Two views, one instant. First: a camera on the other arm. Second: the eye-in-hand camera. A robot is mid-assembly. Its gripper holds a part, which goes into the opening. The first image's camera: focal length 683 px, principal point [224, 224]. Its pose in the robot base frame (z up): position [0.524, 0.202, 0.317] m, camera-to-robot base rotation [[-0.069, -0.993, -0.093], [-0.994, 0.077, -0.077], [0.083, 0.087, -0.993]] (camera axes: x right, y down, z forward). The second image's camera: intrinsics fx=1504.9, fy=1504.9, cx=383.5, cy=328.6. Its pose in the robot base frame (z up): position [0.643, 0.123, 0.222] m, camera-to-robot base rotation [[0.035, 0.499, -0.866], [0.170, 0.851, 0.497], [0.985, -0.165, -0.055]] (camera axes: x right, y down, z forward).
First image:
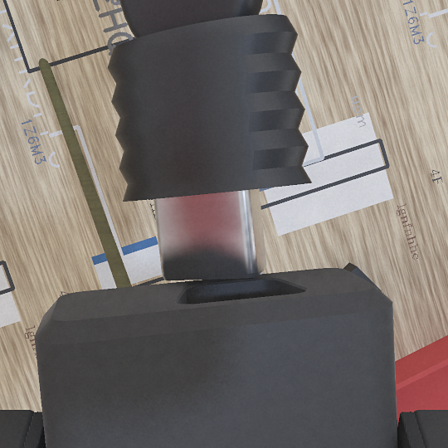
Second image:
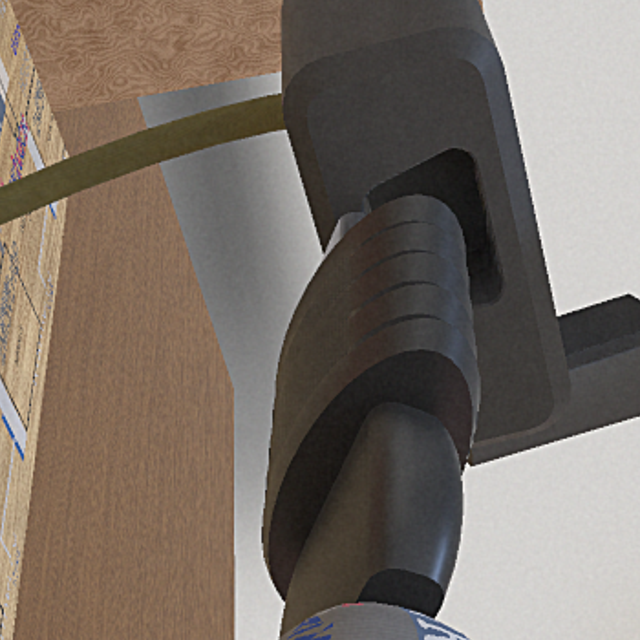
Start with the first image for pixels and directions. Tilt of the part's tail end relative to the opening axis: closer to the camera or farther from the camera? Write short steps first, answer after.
If it were straight, the part would be seen about 79° from end-on
It's seen about 82° from end-on
Its tail end leans 82 - 79 = 3° farther from the camera, so its tip points closer to the camera
Final answer: farther

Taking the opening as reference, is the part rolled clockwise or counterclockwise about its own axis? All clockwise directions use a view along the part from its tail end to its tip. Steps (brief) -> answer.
Across its tip, its midline runs from [179, 275] to [265, 272]
Matched to the opening, that would run from [172, 280] to [268, 268]
So it's rolled about 35° clockwise
Final answer: clockwise

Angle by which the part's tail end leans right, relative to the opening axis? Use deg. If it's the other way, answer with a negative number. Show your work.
Tip at [220, 274]
30 mm back along its center line: [200, 78]
If it were straight, that would be at [207, 76]
The difference has a component of 7.3 px left
At about 6.67 px/mm, that's 7.3 / 6.67 = 1.1 mm
Its tail end leans asin(1.1 / 30) = 2° that way, so its tip points right
Final answer: -2

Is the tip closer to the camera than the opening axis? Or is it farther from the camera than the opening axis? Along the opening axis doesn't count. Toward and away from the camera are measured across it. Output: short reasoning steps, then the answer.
The first image: tip at [220, 274], opening at [237, 289]
The second image: tip at [368, 270], opening at [432, 238]
Let g be the gap along the axis, d the offset away from the first image's camera, and s the offset to the right in the first image
s ≈ -2.3 mm
In the first image it looks 2.5 mm out along the axis: 0.98 g + 0.22 d = 2.5
In the second image it looks -7.1 mm across the axis (right is positive): -0.99 d + 0.11 s = -7.1
Solving: g = 1.0 mm, d = 6.9 mm
Final answer: farther
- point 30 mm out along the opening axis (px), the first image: [223, 77]
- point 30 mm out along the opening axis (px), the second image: [465, 394]
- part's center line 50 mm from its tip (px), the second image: [366, 605]
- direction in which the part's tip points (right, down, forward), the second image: [-0.01, -0.53, 0.85]
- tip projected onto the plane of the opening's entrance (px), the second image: [367, 265]
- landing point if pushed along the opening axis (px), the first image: [221, 280]
